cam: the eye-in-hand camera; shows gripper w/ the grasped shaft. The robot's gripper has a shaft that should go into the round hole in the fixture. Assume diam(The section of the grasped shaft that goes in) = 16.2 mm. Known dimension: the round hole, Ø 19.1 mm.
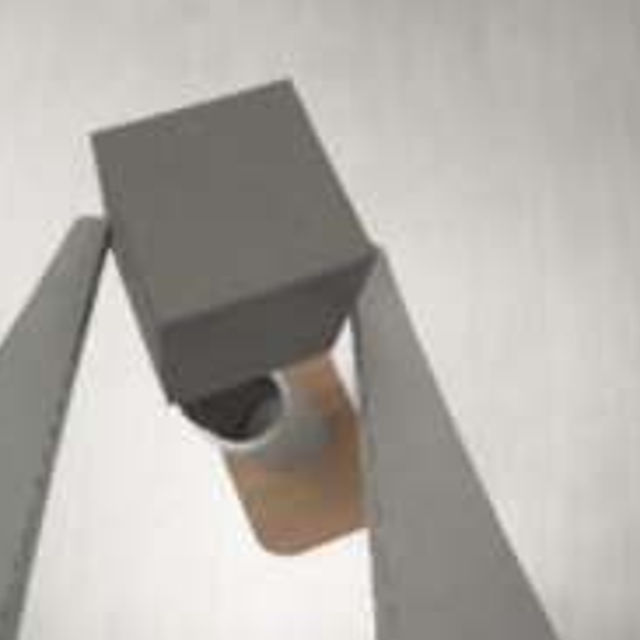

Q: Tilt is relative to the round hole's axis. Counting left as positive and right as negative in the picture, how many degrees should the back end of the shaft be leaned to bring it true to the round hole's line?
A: 16°
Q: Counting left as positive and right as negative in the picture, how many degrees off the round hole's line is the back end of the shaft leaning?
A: -16°
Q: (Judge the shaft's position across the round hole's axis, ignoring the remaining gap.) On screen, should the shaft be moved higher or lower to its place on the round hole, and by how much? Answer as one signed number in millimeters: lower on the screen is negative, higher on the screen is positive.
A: +2.0 mm
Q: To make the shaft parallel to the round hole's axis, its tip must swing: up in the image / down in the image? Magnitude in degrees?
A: 3° up
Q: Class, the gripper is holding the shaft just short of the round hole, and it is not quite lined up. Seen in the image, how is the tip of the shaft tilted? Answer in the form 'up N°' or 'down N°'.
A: down 3°
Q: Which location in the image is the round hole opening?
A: [238, 401]
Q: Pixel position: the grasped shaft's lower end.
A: [213, 395]
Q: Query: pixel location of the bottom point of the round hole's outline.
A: [237, 441]
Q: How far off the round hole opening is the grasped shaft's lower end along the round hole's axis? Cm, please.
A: Unclear at this size: roughly 0.60 to 2.90 cm. A closer look would settle it.
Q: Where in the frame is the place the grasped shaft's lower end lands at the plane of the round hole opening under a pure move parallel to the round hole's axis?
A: [234, 409]
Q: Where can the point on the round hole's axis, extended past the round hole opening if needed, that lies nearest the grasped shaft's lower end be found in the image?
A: [217, 386]
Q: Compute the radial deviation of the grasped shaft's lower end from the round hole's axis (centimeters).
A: 0.22
